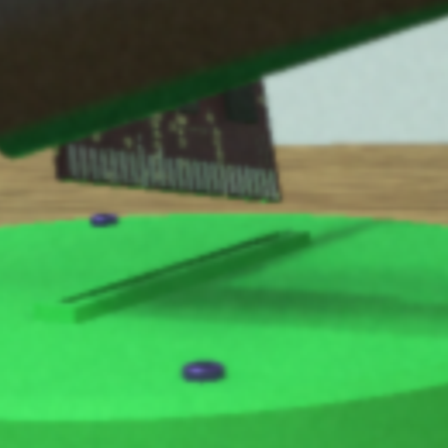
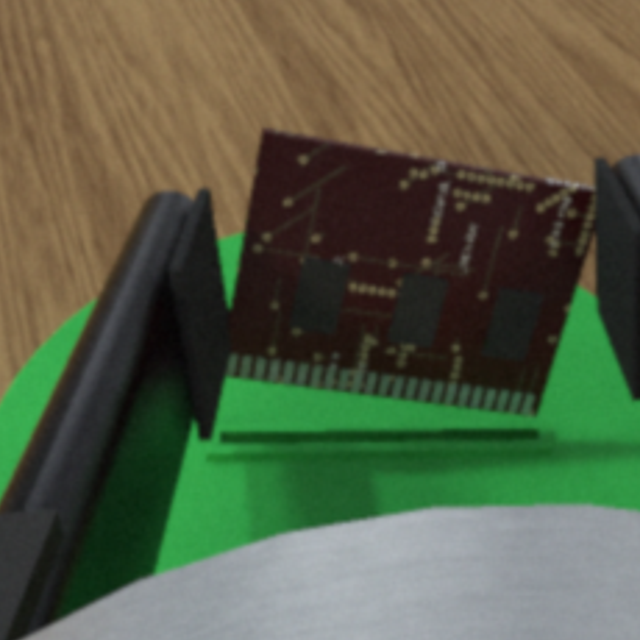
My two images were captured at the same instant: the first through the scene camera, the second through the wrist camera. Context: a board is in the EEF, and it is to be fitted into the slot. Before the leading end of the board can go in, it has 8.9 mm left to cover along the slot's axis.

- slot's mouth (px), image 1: x=182, y=264
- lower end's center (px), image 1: x=178, y=192
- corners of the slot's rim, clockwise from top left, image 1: x=54, y=301, x=276, y=231, x=292, y=232, x=71, y=303
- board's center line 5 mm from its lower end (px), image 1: x=172, y=152
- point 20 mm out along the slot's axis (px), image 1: x=173, y=102
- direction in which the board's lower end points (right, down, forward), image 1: [0.12, 0.95, -0.30]
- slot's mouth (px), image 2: x=382, y=435
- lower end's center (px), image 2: x=382, y=395
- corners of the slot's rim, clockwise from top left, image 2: x=220, y=431, x=538, y=428, x=540, y=440, x=218, y=444
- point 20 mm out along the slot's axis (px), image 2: x=383, y=340
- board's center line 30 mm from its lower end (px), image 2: x=427, y=212
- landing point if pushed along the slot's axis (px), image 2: x=381, y=435
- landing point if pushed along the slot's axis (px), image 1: x=181, y=264
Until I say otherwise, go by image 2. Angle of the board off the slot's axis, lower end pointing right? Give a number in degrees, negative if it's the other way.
-11.1
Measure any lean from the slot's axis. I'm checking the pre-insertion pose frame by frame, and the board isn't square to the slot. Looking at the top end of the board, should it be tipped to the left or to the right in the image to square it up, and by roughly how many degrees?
To the left, about 11.1°
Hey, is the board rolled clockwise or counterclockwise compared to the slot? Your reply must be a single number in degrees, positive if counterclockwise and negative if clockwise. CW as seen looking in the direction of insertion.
1.9
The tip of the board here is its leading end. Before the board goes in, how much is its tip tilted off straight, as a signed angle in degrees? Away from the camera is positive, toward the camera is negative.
-14.3°
